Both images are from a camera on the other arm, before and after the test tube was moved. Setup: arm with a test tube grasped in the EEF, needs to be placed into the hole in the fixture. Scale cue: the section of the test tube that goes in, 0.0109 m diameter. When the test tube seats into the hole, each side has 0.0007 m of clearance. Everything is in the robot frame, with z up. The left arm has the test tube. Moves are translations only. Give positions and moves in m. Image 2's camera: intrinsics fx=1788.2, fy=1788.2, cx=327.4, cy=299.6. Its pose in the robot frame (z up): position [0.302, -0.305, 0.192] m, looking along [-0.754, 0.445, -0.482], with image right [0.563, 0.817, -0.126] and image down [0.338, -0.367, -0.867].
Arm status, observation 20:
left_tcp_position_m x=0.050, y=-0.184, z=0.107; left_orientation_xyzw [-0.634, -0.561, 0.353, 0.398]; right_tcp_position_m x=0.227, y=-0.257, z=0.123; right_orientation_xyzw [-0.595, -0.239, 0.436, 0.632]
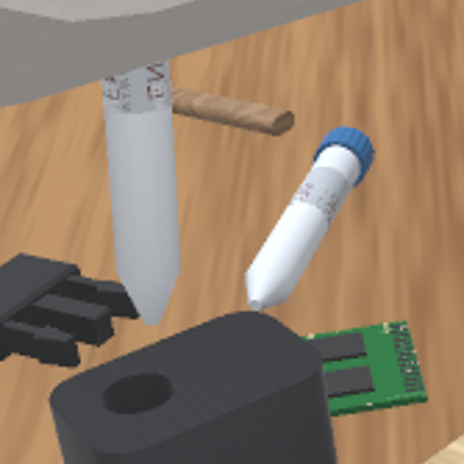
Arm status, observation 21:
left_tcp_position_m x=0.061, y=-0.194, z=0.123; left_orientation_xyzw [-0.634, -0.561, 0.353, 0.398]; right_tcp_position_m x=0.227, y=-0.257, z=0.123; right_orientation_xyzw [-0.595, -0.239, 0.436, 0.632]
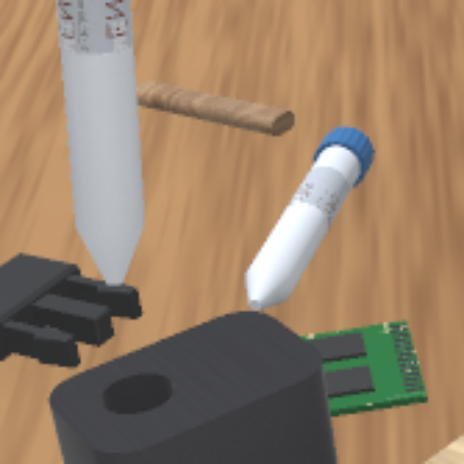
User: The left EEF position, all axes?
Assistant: x=0.061, y=-0.194, z=0.123
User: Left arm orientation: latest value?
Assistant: [-0.634, -0.561, 0.353, 0.398]
